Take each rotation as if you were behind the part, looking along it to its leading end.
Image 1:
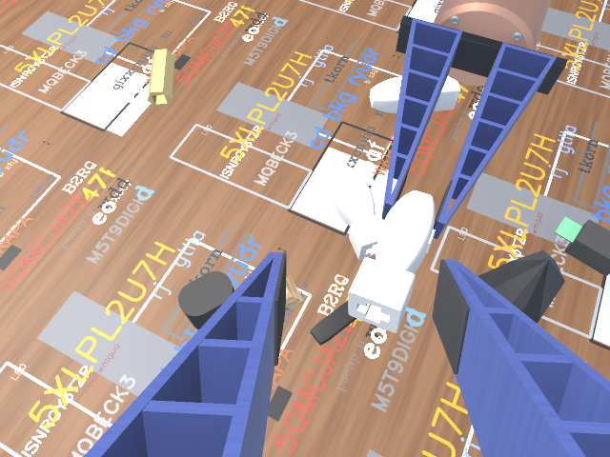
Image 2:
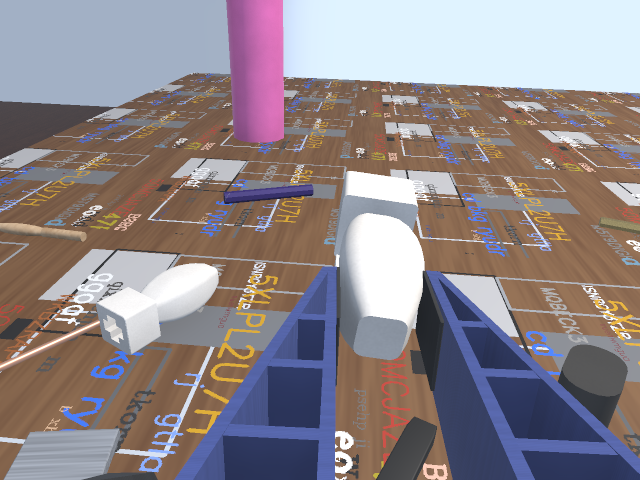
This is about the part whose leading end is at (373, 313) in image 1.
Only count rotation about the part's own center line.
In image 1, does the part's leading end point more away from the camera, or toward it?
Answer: Toward

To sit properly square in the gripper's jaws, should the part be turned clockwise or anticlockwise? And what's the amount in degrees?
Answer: Anticlockwise, 6°
